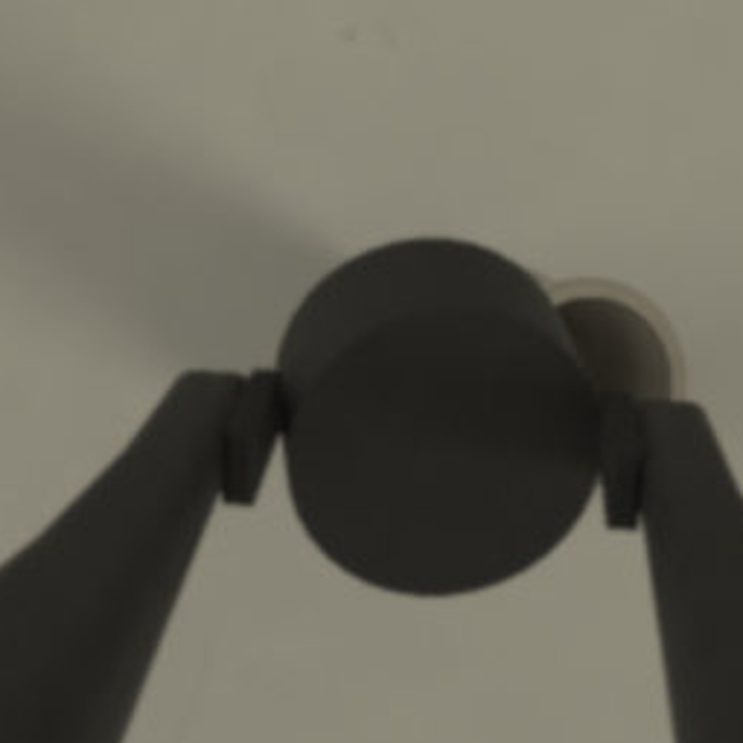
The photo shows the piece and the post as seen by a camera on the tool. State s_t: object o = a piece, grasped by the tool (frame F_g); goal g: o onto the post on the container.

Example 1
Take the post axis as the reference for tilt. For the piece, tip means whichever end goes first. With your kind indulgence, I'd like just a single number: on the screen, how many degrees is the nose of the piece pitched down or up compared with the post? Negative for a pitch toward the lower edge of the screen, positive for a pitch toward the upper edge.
+26°

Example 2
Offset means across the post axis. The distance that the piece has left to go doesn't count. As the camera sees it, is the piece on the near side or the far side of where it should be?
the near side

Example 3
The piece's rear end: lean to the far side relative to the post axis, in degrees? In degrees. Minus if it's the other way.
-4

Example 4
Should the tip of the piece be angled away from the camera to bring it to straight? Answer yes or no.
no
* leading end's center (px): (422, 373)
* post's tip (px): (592, 381)
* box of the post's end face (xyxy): [493, 278, 689, 486]
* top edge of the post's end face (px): (595, 278)
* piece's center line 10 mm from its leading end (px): (441, 436)
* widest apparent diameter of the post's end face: 209 px
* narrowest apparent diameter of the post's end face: 194 px
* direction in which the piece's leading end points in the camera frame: [-0.16, -0.29, 0.94]

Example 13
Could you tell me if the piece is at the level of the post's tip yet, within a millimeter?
no
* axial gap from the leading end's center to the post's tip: 12 mm
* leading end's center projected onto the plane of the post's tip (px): (387, 372)
